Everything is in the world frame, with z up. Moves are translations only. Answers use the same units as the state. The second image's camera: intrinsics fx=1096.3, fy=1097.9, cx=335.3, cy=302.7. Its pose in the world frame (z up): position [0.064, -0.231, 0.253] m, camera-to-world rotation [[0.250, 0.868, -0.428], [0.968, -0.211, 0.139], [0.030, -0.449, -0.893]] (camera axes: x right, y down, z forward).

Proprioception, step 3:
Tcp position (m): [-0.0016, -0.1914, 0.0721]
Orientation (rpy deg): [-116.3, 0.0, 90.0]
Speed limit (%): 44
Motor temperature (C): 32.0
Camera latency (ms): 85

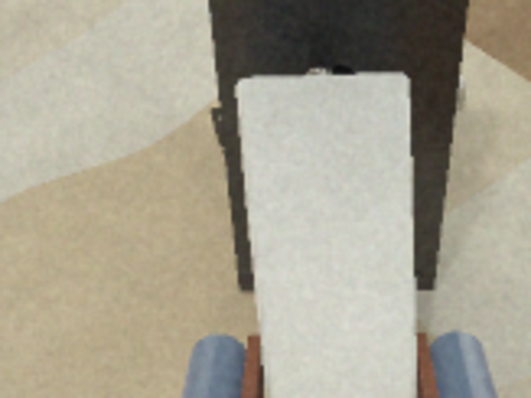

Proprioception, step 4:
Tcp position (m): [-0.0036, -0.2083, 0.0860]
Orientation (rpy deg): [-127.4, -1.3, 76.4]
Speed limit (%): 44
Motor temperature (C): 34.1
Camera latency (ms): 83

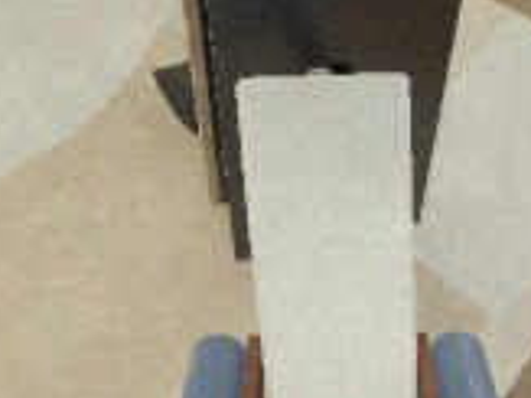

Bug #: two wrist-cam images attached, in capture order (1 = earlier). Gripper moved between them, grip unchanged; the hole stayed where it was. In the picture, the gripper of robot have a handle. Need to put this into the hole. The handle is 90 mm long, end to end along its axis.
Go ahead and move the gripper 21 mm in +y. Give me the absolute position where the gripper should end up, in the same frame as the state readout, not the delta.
[-0.0036, -0.1873, 0.0860]
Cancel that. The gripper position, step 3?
[-0.0016, -0.1914, 0.0721]
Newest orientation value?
[-127.4, -1.3, 76.4]
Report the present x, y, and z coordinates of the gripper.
[-0.0036, -0.2083, 0.0860]
